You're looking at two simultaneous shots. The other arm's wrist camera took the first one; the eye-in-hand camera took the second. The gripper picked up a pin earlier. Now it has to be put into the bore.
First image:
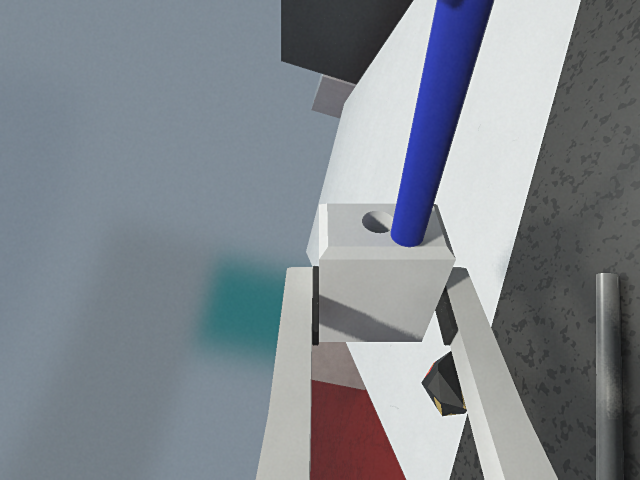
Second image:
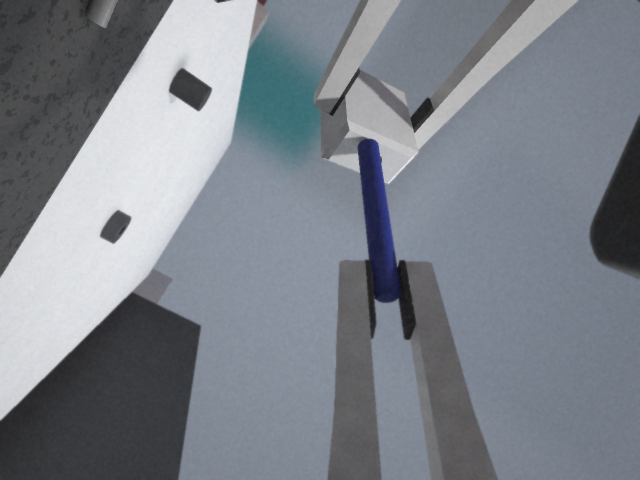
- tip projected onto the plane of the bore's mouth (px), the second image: (367, 144)
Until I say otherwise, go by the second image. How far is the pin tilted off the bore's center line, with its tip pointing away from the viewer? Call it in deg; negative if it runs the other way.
0
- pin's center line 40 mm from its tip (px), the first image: (450, 57)
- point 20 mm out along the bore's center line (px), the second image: (376, 200)
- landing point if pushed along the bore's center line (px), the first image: (405, 239)
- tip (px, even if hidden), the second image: (367, 145)
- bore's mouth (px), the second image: (371, 161)
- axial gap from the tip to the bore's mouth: 0 mm
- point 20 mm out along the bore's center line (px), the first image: (389, 150)
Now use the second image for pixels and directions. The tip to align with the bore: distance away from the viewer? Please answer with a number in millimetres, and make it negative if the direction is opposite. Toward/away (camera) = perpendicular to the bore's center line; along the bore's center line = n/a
8
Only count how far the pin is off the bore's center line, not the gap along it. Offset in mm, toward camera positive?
8 mm
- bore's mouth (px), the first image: (378, 221)
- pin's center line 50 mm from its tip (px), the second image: (382, 262)
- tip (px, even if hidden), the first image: (406, 238)
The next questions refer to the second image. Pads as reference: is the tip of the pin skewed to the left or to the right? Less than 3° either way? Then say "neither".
neither
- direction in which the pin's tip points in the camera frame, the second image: [-0.01, -0.81, 0.58]
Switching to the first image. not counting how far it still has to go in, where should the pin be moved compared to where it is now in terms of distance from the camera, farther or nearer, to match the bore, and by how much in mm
farther, 4 mm
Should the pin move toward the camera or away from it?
away
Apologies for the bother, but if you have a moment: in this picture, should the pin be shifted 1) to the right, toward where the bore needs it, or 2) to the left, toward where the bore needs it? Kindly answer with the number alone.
2
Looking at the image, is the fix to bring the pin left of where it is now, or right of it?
The fix is to bring it left.
